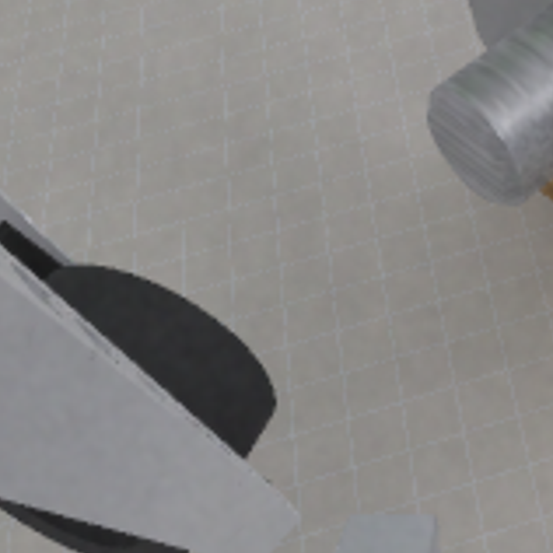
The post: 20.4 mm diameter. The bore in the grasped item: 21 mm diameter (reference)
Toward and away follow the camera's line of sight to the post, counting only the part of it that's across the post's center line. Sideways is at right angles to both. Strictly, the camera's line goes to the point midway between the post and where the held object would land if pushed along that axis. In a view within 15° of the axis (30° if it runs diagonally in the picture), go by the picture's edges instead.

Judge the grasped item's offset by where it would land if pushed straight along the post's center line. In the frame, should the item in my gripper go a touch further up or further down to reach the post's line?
down
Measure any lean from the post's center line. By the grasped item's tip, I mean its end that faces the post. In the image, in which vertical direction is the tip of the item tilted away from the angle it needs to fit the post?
Up
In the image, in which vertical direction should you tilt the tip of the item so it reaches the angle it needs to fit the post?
Down
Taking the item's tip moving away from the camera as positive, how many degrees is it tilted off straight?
19°
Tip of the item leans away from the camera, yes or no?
Yes
